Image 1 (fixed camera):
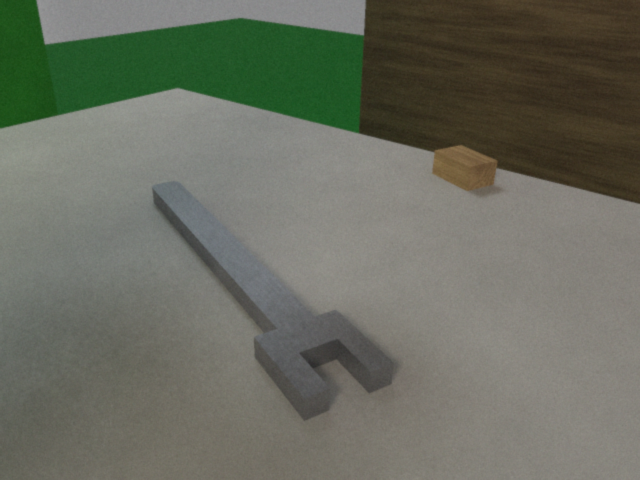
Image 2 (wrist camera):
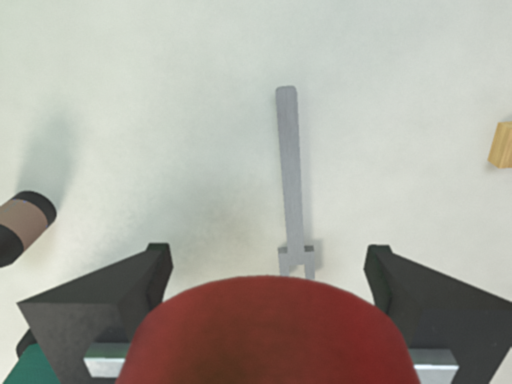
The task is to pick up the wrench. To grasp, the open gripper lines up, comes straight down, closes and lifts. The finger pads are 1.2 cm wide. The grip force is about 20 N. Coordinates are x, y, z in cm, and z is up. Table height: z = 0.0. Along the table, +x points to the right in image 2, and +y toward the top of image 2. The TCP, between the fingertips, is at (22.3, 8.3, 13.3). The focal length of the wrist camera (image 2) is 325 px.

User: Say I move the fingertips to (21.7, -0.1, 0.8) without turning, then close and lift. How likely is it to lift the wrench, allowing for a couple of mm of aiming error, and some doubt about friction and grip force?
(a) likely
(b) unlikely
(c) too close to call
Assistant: b

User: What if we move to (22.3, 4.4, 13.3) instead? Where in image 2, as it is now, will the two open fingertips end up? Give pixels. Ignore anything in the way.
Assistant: (182, 316) and (351, 319)

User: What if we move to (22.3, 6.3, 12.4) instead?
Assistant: (182, 274) and (353, 276)

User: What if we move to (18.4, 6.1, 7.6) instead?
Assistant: (138, 219) and (270, 220)
